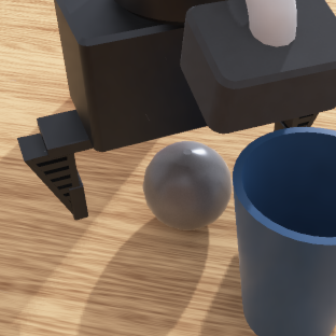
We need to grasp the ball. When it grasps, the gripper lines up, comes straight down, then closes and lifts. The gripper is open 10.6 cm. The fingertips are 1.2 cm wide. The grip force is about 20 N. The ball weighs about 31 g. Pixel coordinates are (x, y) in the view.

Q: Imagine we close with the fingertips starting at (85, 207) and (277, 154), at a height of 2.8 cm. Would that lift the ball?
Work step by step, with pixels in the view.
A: Way in: clear.
The fingers overlap it by 1.8 cm from their tips.
Width at the pads: 4.4 cm
Once gripped, the pads press on it about 10° from head-on.
Weight: about 31 g
Center of mass: (187, 185), 0.1 cm horizontally from the middle of where it's gripped
The pads can hold that.
Answer: Yes
